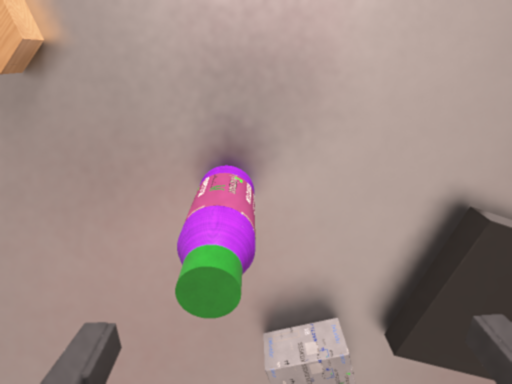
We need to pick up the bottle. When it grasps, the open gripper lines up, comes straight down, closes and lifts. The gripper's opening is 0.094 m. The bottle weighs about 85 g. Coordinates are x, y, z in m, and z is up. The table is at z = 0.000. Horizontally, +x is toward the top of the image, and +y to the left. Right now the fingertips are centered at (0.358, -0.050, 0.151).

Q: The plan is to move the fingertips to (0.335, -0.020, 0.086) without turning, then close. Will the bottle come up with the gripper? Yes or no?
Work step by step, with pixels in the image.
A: Open fingertips: (116, 260) and (309, 257)
Their height above the table: 0.086 m
Way in: clear.
The fingers overlap it by 0.023 m from their tips.
Width at the pads: 0.030 m
Once gripped, the pads press on it about 25° from head-on.
Weight: about 85 g
Center of mass: (221, 223), 0.001 m horizontally from the middle of where it's gripped
The pads can hold that.
Answer: Yes

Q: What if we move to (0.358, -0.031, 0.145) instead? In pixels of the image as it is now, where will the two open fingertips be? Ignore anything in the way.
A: (59, 317) and (387, 311)

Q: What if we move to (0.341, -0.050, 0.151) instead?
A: (129, 377) and (452, 371)

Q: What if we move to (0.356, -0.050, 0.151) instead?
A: (120, 340) and (466, 333)
